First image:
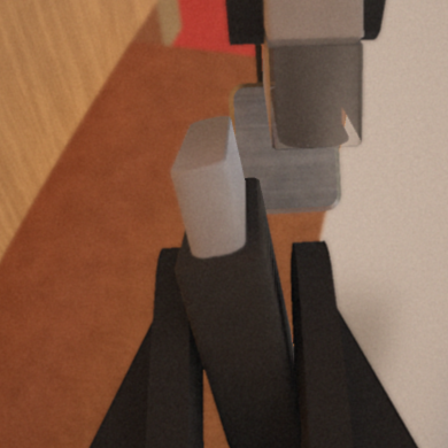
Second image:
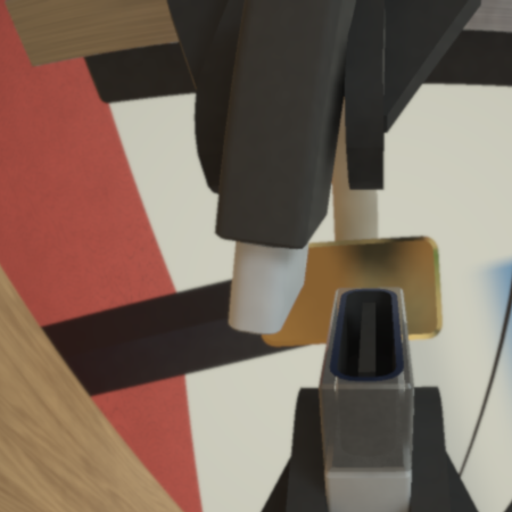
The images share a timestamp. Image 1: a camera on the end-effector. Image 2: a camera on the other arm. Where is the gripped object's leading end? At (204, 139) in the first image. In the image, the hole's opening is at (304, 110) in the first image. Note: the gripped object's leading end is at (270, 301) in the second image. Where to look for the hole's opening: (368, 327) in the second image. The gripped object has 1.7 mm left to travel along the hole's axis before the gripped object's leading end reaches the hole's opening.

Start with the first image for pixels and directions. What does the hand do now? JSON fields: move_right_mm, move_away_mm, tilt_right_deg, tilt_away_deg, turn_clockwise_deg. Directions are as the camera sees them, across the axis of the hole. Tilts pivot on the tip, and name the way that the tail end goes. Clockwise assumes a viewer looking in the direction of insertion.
{"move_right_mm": 13.4, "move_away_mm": 4.9, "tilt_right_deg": -9, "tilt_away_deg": 5, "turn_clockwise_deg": -1}
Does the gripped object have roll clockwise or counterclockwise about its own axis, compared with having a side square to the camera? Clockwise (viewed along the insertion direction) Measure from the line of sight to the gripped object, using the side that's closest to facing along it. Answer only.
Counterclockwise
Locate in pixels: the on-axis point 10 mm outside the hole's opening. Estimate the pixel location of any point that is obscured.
(305, 178)
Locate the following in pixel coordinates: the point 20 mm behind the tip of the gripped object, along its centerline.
(237, 275)
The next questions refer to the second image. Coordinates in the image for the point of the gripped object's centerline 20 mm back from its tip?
(288, 155)
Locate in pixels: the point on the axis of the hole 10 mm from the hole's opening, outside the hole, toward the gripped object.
(366, 252)
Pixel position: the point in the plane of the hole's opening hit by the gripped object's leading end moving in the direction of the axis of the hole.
(271, 313)
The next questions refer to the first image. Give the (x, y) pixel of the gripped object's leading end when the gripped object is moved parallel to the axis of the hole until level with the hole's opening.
(203, 126)
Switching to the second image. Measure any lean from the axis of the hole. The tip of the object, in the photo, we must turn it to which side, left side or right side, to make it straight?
right
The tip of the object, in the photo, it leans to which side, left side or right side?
left
